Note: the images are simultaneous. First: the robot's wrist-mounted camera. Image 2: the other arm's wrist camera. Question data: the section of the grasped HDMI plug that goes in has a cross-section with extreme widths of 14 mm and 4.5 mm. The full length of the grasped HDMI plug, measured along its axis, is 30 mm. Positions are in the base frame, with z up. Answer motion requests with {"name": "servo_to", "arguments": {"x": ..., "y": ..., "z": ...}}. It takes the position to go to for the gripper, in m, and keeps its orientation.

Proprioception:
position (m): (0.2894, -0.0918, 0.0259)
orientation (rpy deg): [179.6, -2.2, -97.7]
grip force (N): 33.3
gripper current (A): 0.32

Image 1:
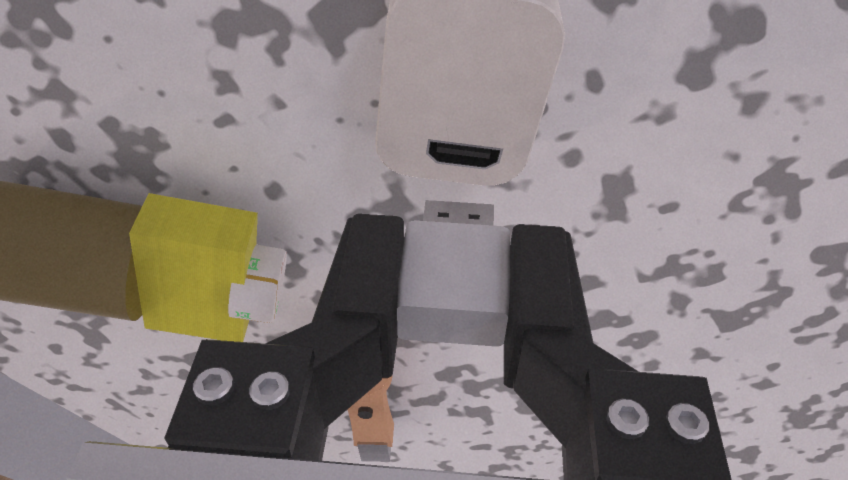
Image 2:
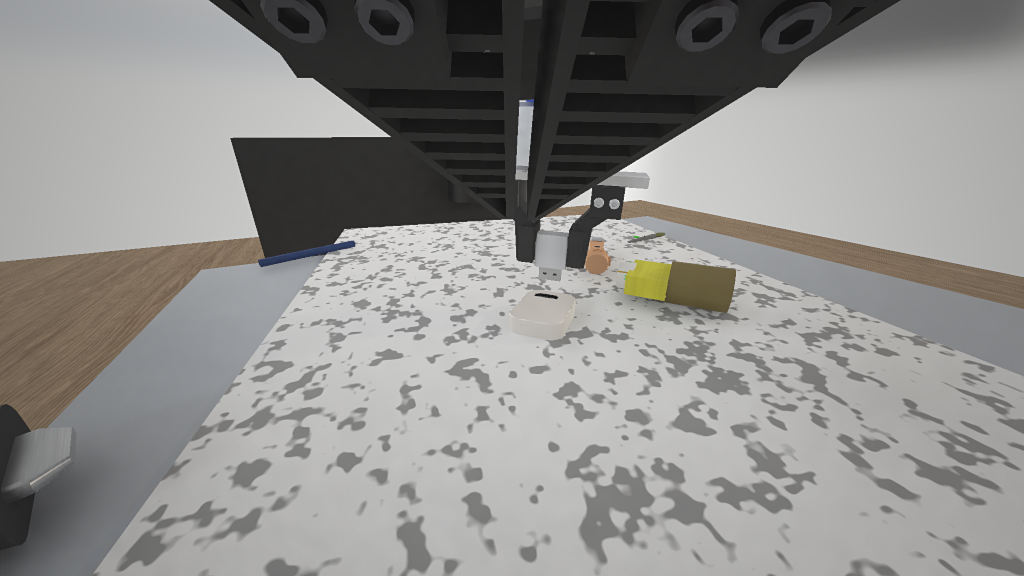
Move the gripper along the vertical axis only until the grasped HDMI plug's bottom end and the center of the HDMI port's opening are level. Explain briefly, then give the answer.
Now at (0.2894, -0.0918, 0.0259)
Move by (0.0000, 0.0000, -0.0090)
x: 0.2894 + 0.0000 = 0.2894
y: -0.0918 + 0.0000 = -0.0918
z: 0.0259 - 0.0090 = 0.0169
Answer: {"name": "servo_to", "arguments": {"x": 0.2894, "y": -0.0918, "z": 0.0169}}
